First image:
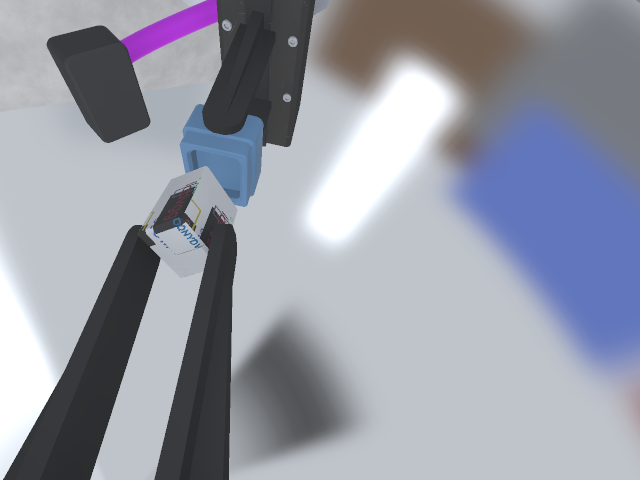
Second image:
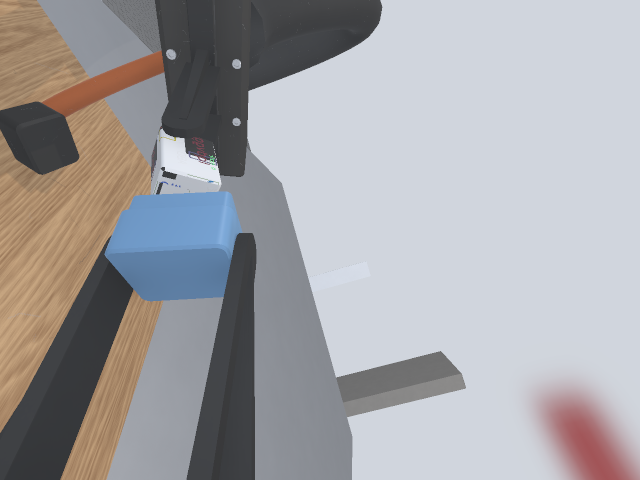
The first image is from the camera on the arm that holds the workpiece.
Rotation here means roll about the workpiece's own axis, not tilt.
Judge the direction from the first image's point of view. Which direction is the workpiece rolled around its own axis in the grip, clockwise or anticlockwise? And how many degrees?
21° anticlockwise

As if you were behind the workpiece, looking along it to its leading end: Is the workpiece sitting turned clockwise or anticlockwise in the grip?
anticlockwise
